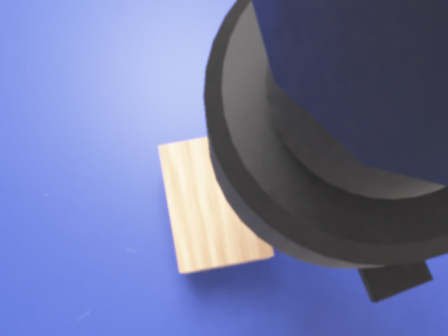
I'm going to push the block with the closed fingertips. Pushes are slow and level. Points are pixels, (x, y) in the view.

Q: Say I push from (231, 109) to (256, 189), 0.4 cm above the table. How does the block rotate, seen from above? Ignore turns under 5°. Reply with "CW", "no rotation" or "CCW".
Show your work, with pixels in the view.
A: In the view, it goes mostly down.
The center of mass is at (215, 205).
The push's line passes right of the center of mass.
Pushing down, right of the center of mass, turns it clockwise.
Answer: CW
